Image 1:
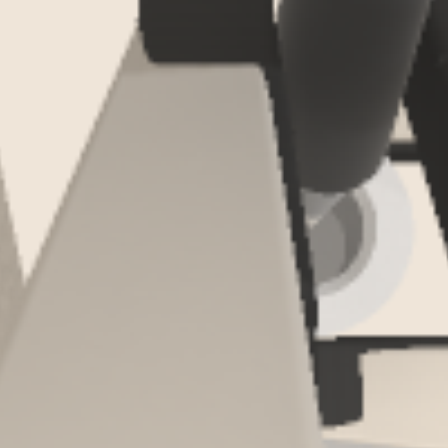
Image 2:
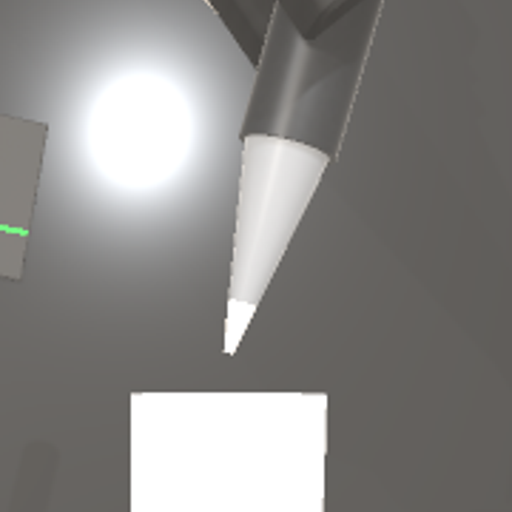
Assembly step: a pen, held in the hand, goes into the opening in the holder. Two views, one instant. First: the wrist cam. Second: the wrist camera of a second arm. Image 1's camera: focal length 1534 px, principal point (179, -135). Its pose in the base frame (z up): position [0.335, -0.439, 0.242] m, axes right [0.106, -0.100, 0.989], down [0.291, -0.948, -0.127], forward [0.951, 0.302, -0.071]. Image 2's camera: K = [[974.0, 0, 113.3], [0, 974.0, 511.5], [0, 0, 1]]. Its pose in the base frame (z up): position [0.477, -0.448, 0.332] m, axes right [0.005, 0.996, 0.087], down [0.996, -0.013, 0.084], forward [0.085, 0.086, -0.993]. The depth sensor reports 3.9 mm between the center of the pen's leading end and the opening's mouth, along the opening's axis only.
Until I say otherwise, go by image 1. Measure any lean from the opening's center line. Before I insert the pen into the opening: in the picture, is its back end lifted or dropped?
Lifted
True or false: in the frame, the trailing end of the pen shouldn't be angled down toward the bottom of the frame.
False
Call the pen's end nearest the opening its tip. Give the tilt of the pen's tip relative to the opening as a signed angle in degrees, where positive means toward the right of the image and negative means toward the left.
-2°
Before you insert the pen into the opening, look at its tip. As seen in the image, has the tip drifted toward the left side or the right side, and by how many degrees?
The left side, 2 degrees
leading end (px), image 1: (309, 222)
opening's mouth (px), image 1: (307, 225)
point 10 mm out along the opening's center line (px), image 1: (311, 216)
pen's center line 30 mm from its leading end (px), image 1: (338, 73)
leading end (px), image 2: (228, 352)
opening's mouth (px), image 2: (227, 394)
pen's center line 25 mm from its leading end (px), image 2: (305, 83)
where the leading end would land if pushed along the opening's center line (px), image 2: (227, 394)
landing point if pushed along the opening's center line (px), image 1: (308, 225)
